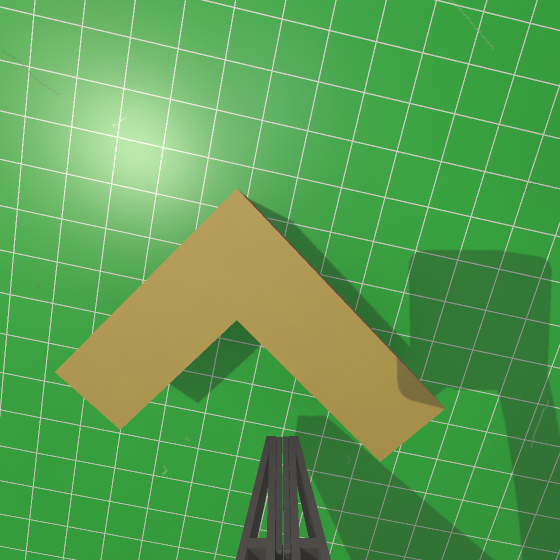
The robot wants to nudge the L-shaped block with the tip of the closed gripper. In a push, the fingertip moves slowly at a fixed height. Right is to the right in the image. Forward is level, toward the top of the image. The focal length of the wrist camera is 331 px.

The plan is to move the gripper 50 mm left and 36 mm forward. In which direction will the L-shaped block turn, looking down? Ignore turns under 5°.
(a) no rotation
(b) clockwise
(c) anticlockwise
b

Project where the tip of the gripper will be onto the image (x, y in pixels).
[107, 335]

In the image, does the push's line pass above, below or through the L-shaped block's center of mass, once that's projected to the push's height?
Below it

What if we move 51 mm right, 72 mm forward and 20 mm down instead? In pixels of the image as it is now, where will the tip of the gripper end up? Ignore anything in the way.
[437, 209]
